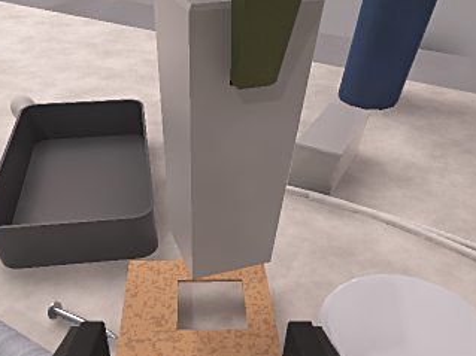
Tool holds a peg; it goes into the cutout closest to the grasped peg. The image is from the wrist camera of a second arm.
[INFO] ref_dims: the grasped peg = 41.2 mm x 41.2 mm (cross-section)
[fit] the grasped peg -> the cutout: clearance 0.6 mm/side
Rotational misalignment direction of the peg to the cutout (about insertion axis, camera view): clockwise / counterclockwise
counterclockwise
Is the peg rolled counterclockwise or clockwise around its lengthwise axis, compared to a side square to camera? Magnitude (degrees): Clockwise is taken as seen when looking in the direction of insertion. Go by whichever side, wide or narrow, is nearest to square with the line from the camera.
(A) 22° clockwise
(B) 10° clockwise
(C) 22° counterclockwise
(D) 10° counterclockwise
C
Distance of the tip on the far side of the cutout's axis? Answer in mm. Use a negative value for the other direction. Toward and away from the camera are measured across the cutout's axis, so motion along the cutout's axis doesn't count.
-0.5
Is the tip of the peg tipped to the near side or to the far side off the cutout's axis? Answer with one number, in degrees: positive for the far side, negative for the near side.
0
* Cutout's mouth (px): [211, 303]
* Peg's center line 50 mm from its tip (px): [223, 152]
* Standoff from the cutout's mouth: 44.7 mm
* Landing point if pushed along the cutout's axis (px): [214, 303]
